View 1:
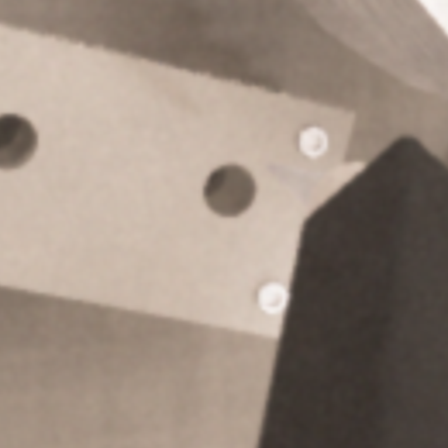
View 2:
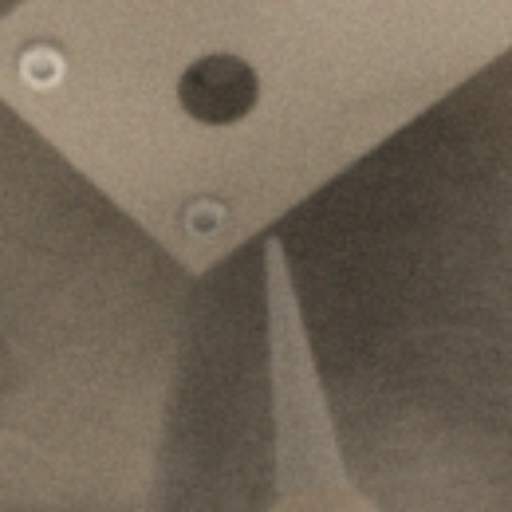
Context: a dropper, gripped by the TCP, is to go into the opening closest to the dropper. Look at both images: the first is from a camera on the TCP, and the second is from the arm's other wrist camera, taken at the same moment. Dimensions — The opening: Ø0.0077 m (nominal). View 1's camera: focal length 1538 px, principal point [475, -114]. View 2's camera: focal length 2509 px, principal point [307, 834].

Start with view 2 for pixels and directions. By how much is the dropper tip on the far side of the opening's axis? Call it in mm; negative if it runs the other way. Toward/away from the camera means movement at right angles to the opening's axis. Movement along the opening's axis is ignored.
+4.9

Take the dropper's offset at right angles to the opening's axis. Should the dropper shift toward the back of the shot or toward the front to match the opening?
Toward the front

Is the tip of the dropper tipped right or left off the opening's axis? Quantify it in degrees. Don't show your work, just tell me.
0°
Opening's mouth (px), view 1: [230, 190]
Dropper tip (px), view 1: [271, 167]
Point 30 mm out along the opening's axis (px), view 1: [280, 222]
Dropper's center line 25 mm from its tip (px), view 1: [320, 193]
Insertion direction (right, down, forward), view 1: [-0.36, 0.05, 0.93]
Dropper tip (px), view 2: [272, 242]
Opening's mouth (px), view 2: [218, 89]
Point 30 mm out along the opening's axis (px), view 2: [249, 289]
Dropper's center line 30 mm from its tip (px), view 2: [308, 462]
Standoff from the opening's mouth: 17.6 mm
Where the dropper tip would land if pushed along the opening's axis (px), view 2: [253, 129]
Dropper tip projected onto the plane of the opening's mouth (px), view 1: [242, 153]

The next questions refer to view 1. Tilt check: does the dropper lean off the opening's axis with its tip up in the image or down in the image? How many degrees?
0°
